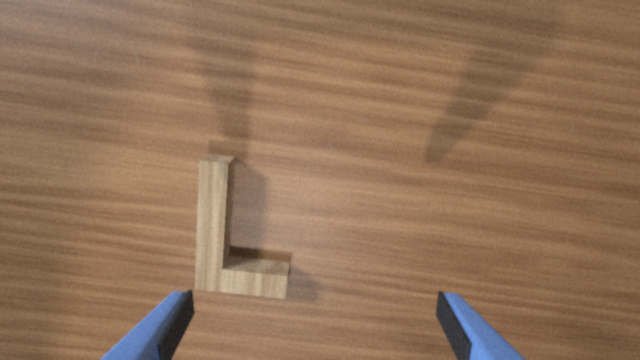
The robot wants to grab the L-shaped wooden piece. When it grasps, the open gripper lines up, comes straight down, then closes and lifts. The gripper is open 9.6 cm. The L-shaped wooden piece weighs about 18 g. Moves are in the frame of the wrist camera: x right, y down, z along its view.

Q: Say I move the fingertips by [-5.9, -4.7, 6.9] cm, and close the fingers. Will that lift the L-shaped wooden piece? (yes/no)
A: yes

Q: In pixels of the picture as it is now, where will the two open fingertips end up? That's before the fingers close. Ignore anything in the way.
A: [135, 181] and [299, 182]

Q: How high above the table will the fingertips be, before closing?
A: 0.3 cm

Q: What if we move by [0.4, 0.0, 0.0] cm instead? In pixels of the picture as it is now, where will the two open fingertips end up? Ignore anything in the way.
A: [204, 301] and [446, 302]

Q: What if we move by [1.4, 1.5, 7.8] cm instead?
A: [261, 282] and [418, 283]
